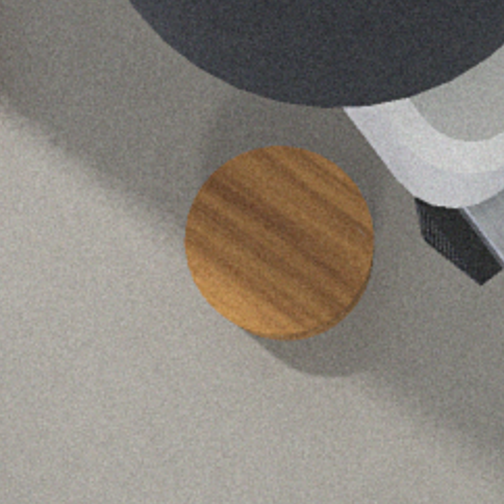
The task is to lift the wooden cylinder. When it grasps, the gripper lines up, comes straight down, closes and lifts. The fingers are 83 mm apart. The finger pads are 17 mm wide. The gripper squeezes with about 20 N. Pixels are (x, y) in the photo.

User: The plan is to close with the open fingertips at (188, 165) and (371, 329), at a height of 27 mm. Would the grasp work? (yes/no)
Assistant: yes
